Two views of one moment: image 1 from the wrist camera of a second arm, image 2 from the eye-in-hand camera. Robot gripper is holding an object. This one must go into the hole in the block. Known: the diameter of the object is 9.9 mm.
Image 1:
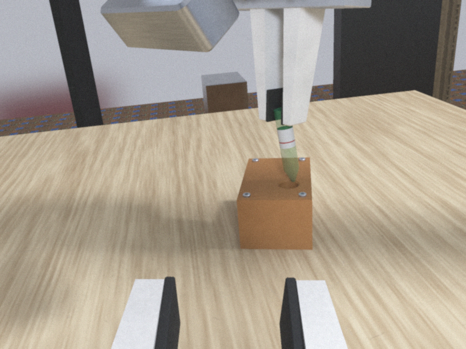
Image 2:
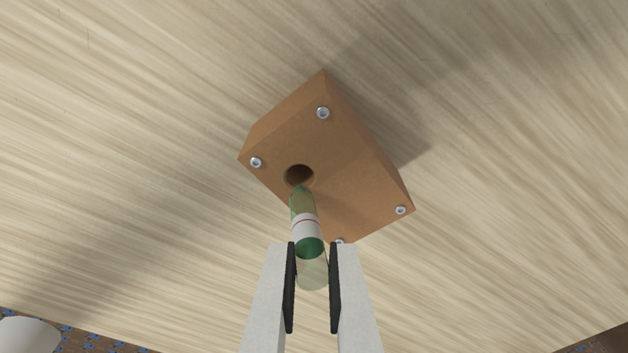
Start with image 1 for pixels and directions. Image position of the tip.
(293, 181)
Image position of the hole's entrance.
(288, 184)
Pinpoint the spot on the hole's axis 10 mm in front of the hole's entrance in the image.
(288, 169)
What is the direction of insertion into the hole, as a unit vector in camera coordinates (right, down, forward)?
[0.08, 0.92, 0.39]
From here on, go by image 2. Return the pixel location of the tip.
(299, 187)
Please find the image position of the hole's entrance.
(299, 177)
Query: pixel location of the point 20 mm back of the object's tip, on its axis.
(304, 217)
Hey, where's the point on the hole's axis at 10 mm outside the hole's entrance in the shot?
(298, 192)
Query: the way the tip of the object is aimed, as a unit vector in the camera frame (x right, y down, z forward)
[-0.13, -0.52, 0.85]
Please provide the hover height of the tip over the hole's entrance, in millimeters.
0.3
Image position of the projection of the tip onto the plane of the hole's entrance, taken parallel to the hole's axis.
(299, 186)
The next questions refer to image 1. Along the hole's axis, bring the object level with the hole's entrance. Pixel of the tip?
(293, 181)
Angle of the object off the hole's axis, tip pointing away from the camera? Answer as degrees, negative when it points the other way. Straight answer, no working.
-3
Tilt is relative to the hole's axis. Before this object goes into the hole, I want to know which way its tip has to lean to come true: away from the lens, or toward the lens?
Away from the lens
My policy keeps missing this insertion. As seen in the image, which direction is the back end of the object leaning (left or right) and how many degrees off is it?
Left, 7 degrees
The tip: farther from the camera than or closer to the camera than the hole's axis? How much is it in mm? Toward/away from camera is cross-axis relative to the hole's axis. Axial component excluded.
3.4 mm farther
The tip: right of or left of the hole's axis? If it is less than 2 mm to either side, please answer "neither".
right
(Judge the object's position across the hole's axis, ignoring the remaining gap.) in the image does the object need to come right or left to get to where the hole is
left
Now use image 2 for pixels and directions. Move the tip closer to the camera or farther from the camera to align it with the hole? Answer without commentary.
closer
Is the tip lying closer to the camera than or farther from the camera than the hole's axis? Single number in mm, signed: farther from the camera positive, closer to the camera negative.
4.6
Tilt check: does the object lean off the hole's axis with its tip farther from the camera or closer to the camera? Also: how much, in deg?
3° farther
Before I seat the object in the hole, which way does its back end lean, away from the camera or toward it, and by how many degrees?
Toward the camera, by 3 degrees.
